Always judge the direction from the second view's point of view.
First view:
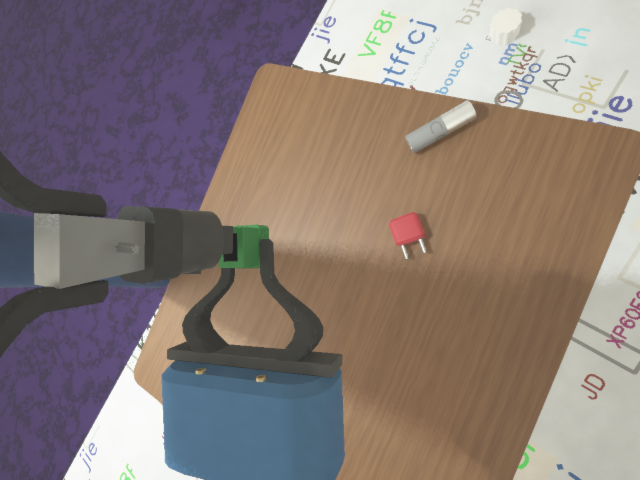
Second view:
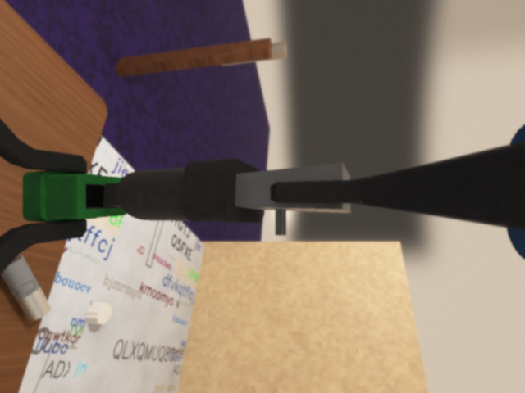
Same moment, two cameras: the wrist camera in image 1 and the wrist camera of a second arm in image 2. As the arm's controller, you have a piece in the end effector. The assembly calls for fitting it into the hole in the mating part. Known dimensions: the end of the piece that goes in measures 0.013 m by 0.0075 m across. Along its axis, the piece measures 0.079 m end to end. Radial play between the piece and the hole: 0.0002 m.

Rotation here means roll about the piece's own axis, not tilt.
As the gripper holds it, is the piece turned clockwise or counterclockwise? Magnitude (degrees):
Clockwise, 5°
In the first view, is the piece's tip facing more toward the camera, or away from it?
Away
